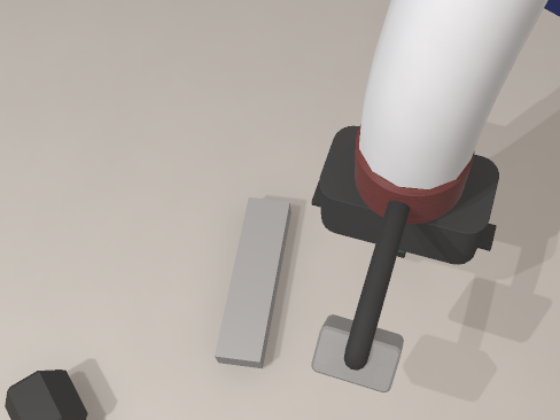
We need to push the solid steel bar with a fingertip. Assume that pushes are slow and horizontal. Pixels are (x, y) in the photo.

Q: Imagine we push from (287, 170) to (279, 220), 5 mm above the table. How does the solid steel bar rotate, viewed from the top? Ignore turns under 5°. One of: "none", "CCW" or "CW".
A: none
